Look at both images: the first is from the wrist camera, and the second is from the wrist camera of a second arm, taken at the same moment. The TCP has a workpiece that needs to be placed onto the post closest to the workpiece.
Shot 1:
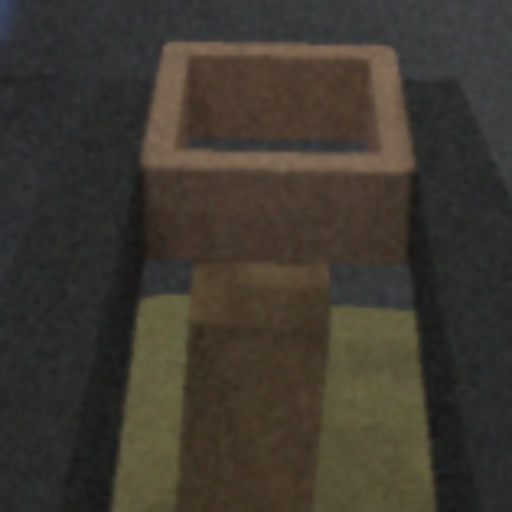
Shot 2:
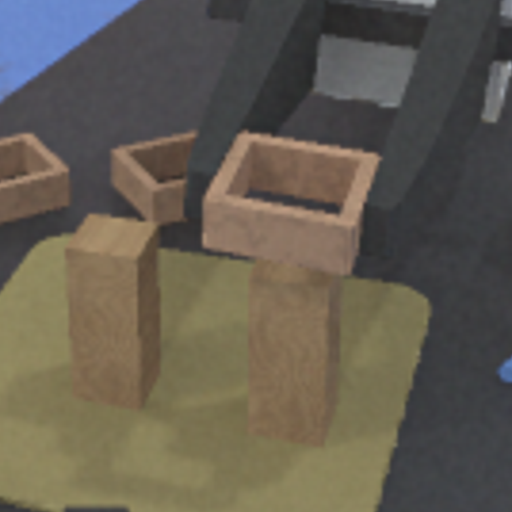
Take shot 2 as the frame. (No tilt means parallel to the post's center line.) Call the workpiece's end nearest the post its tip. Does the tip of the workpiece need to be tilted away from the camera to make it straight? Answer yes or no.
no
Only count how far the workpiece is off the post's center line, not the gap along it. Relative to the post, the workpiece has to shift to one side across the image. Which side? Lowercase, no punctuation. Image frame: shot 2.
right
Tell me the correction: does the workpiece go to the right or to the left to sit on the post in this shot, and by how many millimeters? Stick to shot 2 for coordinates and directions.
To the right, 1.5 millimeters
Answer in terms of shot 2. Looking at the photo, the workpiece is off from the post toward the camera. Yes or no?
Yes
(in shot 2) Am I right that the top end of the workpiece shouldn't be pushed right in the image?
Yes
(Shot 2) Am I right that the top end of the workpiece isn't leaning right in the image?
No
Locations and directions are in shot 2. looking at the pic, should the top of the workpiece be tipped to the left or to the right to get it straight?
left
